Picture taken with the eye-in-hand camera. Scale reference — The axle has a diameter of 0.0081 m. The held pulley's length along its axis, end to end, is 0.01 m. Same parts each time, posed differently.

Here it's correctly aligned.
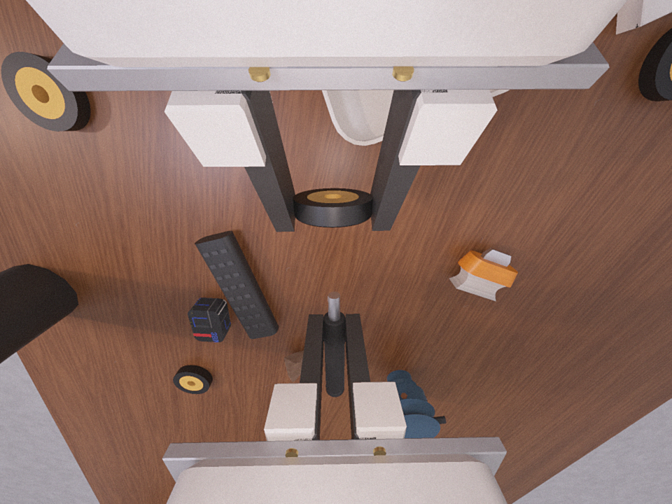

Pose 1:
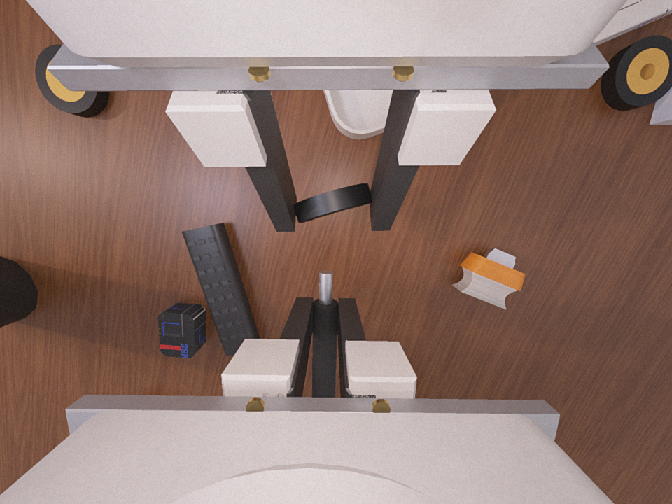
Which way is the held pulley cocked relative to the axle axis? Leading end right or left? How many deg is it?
Right, 18°
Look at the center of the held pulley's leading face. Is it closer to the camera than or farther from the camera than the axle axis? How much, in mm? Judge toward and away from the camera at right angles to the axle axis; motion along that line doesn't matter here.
Closer, 0.6 mm

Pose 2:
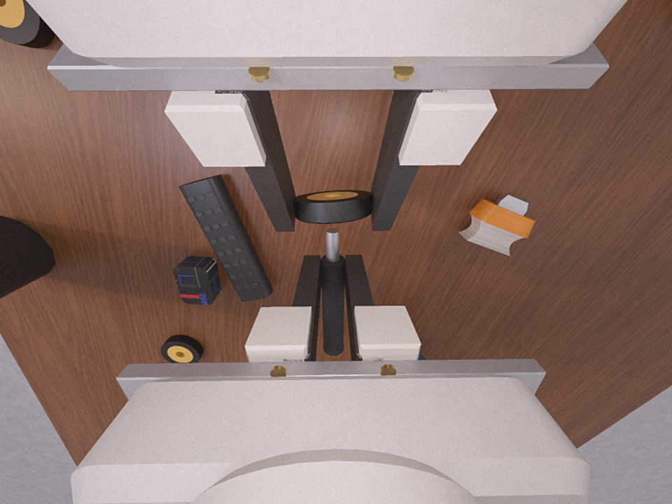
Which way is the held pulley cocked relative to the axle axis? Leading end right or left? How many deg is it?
Right, 4°
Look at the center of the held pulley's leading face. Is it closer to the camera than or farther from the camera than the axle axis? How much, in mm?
Closer, 1.3 mm

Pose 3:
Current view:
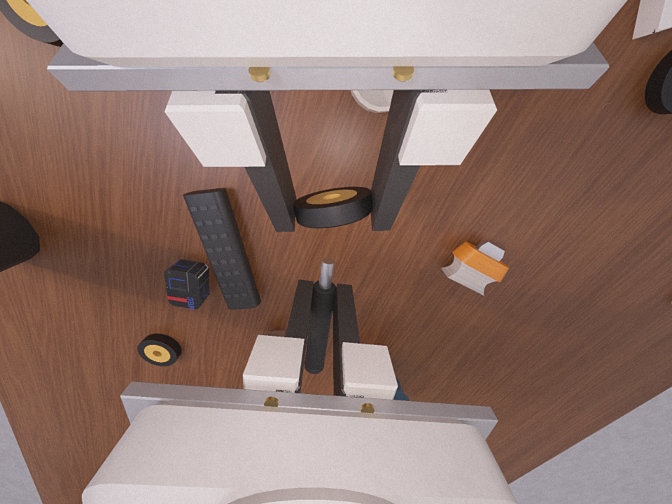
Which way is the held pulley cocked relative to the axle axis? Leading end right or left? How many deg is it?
Right, 17°
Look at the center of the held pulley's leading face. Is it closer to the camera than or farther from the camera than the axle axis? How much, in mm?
Closer, 3.5 mm

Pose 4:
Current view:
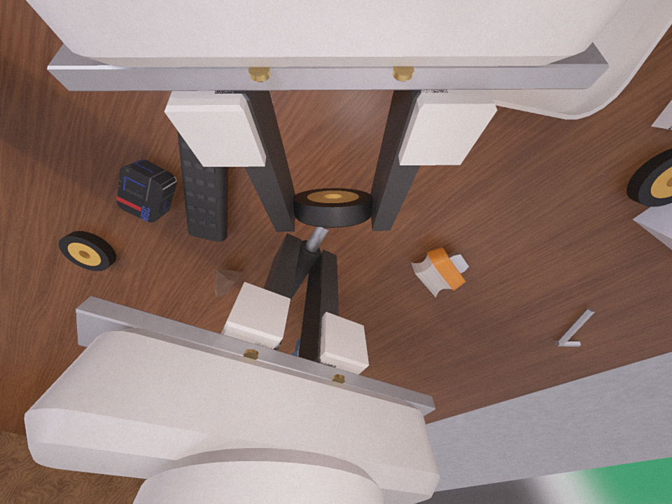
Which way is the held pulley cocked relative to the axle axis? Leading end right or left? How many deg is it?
Right, 31°
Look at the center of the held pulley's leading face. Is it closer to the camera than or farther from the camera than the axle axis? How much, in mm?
Closer, 5.4 mm

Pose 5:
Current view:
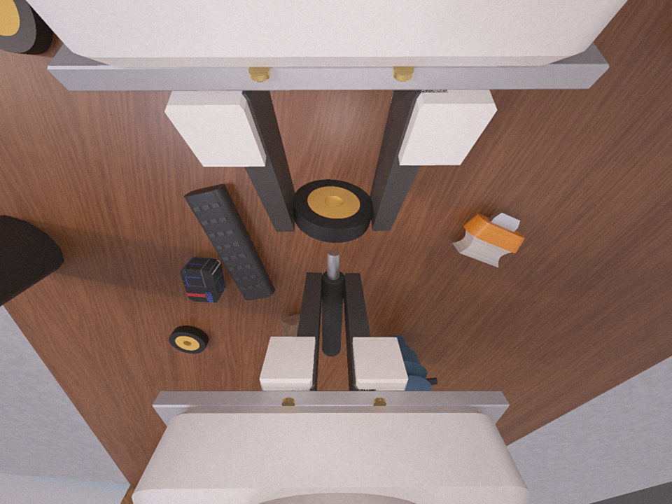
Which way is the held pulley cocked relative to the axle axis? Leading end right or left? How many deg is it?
Left, 4°
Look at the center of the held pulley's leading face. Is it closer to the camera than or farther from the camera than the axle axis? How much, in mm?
Closer, 2.1 mm
